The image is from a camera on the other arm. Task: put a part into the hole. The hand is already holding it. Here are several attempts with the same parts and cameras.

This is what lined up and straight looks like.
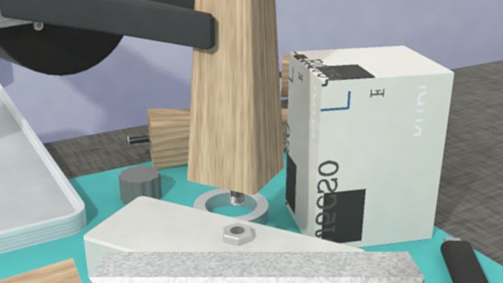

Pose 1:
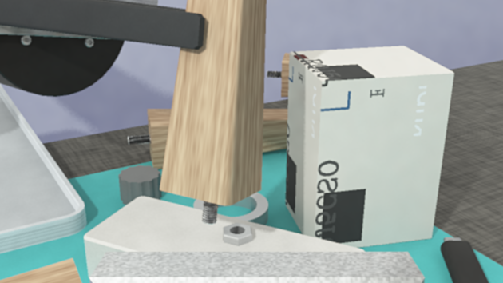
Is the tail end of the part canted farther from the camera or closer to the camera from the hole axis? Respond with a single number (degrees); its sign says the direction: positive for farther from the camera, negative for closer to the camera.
10

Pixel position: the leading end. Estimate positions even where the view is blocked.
x=209, y=222

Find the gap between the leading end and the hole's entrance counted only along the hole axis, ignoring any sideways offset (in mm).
11.7 mm

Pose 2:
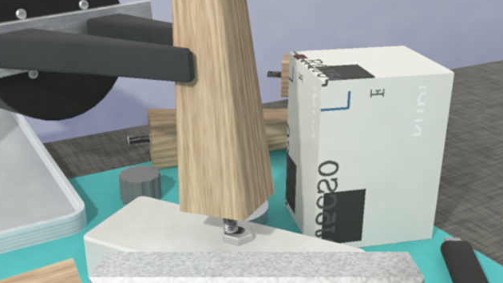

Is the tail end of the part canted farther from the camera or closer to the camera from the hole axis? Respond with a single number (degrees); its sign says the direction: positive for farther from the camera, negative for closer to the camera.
4

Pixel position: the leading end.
x=231, y=229

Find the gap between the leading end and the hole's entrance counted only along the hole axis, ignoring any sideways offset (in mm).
0.4 mm

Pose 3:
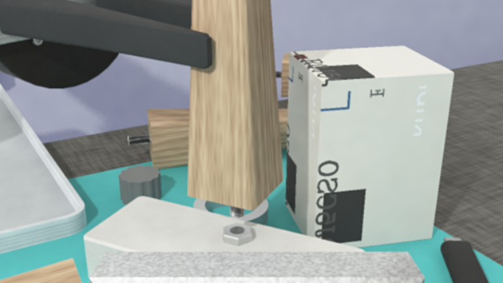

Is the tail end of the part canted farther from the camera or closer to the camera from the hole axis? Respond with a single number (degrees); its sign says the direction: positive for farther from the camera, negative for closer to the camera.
-1

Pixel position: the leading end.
x=237, y=215

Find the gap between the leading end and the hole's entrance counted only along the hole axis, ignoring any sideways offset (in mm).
6.9 mm

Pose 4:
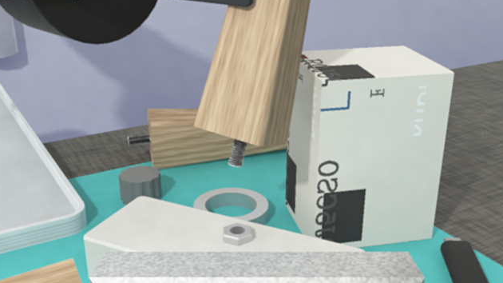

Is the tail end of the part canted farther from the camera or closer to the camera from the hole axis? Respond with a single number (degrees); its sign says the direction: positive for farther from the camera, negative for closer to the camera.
12

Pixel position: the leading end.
x=235, y=165

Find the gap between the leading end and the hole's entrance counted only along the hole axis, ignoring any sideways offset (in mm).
28.3 mm

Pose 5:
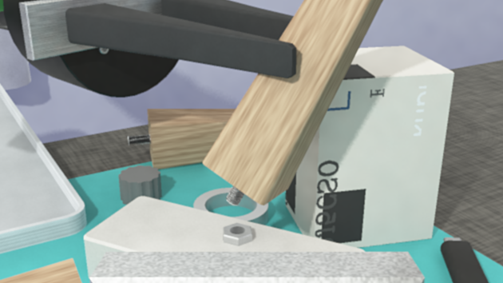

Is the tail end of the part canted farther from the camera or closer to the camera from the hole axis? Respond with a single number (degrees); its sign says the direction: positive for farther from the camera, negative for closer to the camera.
-2

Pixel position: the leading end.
x=232, y=201

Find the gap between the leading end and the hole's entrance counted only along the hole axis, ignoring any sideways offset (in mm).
12.4 mm

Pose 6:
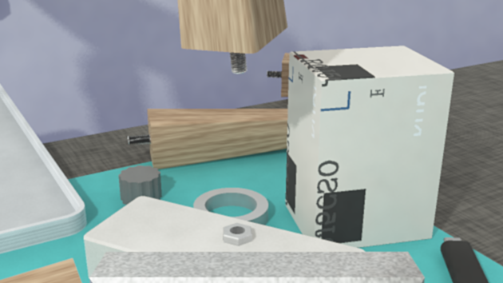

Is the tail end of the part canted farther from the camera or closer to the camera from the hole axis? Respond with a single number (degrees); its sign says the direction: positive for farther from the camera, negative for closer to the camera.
-6

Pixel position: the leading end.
x=239, y=71

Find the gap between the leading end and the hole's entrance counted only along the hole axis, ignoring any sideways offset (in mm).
69.0 mm

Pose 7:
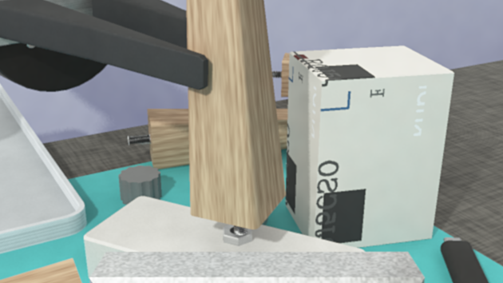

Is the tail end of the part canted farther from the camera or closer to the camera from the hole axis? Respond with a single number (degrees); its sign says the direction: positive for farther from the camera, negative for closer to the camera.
-3

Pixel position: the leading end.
x=241, y=231

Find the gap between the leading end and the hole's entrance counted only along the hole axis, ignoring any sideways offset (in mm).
0.3 mm
